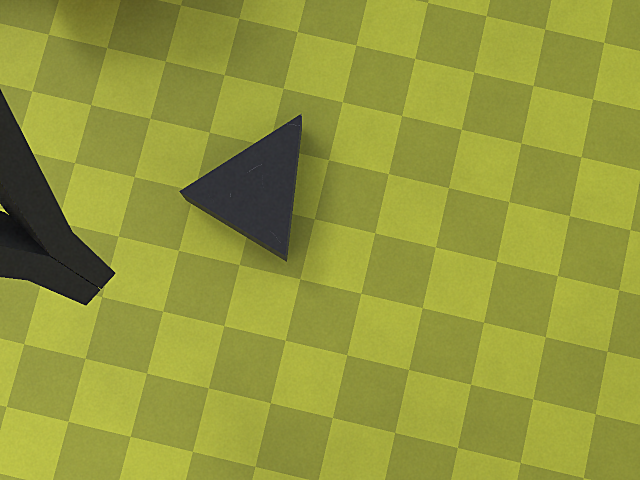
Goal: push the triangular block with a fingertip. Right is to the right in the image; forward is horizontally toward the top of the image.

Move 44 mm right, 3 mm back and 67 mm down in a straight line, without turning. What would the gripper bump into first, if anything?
The table
